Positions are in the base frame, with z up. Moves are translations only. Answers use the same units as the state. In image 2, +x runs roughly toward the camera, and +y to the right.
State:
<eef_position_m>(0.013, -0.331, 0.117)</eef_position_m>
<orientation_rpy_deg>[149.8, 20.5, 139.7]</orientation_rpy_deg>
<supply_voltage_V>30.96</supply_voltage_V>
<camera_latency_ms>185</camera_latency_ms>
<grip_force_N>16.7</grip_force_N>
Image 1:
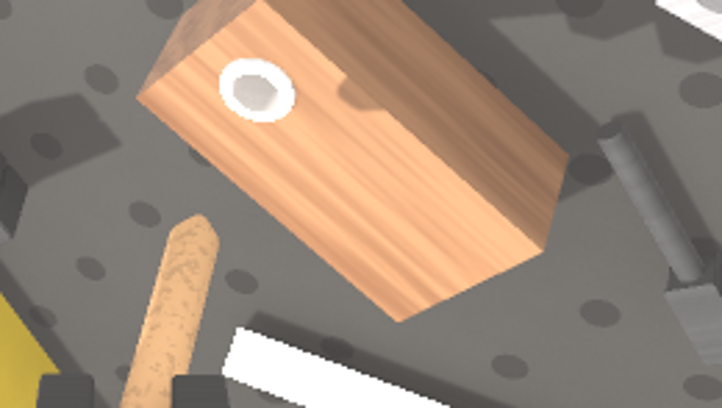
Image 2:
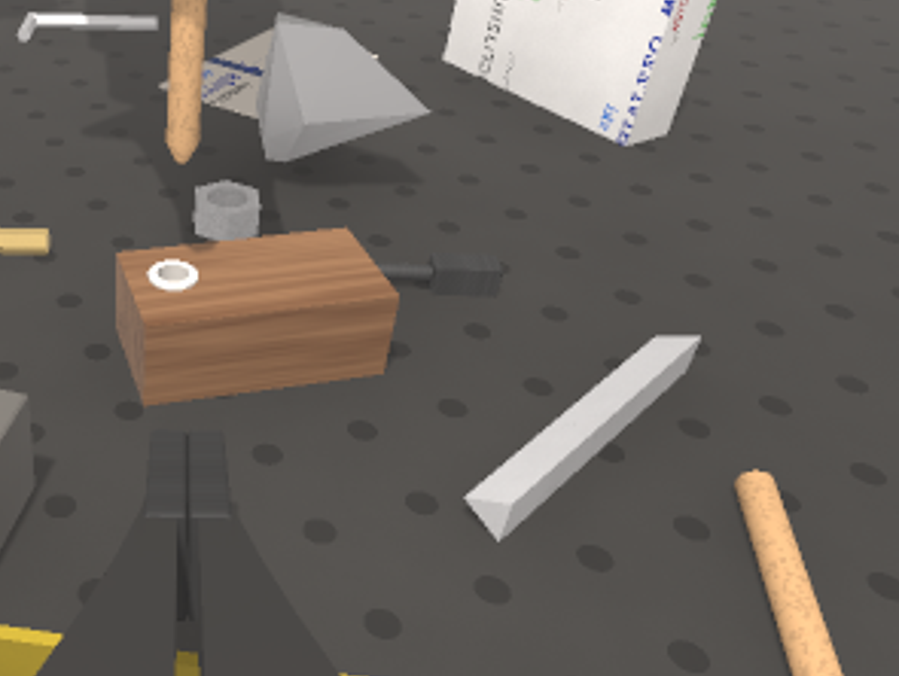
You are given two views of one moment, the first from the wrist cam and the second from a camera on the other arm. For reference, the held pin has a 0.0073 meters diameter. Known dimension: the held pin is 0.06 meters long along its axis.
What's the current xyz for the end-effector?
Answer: (0.013, -0.331, 0.117)
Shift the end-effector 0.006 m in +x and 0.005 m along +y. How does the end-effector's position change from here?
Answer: (0.006, 0.005, 0.000)
